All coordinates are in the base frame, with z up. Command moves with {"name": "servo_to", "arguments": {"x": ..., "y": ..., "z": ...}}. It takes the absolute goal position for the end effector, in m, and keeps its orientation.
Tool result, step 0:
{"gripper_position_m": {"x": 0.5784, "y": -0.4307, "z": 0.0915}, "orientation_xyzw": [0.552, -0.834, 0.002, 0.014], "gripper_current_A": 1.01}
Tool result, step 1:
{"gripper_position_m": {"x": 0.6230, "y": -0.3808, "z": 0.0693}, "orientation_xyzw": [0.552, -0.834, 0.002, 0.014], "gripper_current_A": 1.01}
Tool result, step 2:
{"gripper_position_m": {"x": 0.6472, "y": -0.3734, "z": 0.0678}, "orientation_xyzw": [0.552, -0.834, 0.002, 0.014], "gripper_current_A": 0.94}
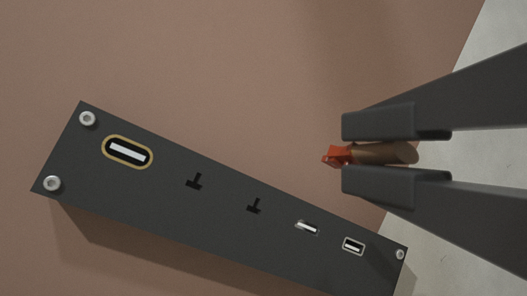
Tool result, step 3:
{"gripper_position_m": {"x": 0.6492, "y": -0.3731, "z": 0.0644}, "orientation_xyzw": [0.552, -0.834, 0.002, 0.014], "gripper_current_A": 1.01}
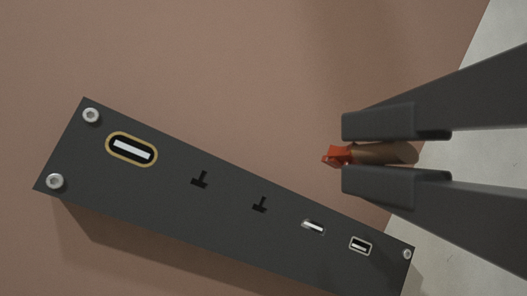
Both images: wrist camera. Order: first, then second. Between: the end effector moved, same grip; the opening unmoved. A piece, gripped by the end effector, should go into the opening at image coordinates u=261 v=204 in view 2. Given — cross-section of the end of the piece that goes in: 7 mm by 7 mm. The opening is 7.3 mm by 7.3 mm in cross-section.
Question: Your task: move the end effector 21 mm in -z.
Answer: {"name": "servo_to", "arguments": {"x": 0.6492, "y": -0.3731, "z": 0.0434}}

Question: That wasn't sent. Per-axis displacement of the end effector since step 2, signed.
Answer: {"x": 0.0020, "y": 0.0003, "z": -0.0034}

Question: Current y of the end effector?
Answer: -0.3731 m
